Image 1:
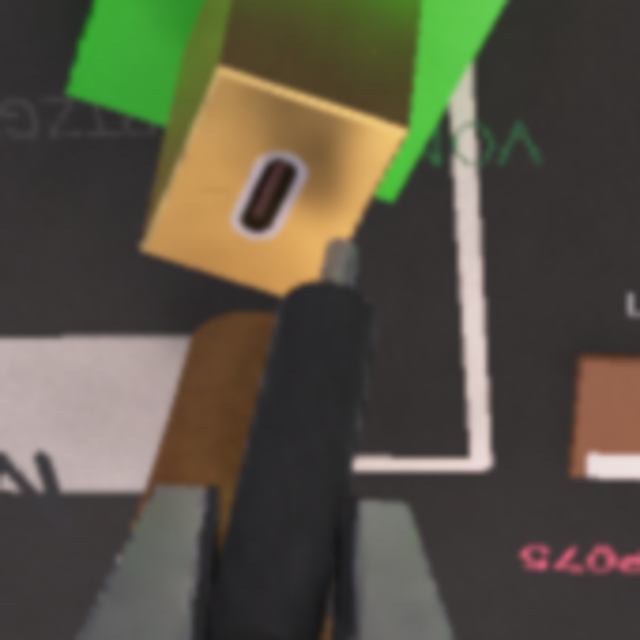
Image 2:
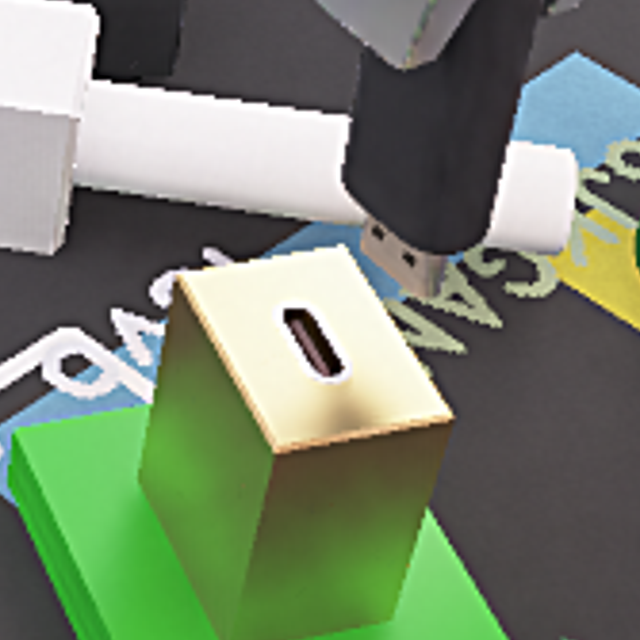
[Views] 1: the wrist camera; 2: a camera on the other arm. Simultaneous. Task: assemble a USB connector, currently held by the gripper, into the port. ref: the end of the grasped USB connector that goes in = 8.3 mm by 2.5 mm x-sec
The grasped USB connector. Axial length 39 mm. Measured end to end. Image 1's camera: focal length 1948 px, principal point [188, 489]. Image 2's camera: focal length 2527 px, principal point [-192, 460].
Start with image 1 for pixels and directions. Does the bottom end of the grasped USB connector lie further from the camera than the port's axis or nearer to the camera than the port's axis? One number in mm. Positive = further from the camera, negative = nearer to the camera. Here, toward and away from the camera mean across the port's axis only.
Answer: 1.3
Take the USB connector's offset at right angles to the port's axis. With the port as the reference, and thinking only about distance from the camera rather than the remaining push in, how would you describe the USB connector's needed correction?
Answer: Closer to the camera
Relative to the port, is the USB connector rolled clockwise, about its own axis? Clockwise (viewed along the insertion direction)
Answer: no
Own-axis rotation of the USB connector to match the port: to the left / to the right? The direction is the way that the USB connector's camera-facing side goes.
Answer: right
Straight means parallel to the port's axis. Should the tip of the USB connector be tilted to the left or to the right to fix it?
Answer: The tip should be tilted to the left.
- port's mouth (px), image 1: [268, 196]
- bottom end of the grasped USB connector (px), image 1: [338, 274]
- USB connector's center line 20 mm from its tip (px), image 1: [298, 468]
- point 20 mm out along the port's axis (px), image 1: [237, 384]
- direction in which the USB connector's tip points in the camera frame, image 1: [0.19, -0.76, 0.62]
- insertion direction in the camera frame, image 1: [0.14, -0.78, 0.61]
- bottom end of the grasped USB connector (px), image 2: [399, 270]
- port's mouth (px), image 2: [312, 341]
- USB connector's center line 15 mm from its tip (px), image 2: [428, 126]
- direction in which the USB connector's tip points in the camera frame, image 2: [0.03, 0.67, 0.74]
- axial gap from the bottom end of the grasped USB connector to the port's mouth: 6.2 mm
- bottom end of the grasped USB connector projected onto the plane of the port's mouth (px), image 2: [384, 325]
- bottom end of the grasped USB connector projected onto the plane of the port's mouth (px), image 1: [345, 219]
